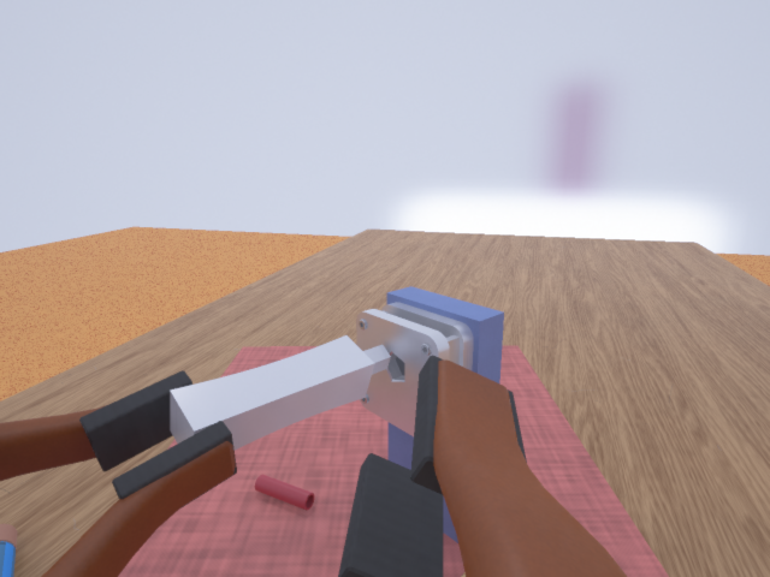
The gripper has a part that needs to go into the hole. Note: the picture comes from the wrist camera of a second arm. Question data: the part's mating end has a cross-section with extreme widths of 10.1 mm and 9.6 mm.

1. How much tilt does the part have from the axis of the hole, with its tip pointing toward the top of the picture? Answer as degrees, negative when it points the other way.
0
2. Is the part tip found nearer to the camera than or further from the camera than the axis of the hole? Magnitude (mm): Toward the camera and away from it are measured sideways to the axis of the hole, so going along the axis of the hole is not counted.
3 mm further
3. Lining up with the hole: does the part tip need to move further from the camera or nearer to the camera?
nearer
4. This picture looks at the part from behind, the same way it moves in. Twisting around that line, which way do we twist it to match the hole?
Counterclockwise.
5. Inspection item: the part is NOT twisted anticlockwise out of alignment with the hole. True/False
True
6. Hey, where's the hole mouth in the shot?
(395, 368)
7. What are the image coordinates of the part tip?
(382, 356)
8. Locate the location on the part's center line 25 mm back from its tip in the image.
(333, 374)
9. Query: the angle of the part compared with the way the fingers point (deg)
10
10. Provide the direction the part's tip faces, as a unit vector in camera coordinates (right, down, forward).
[0.75, -0.19, 0.64]
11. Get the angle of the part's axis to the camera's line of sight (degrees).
53
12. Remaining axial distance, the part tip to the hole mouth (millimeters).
1 mm
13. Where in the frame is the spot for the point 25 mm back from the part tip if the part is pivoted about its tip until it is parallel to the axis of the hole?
(333, 374)
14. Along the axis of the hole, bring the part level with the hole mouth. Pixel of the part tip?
(384, 355)
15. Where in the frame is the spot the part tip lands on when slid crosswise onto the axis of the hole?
(393, 368)
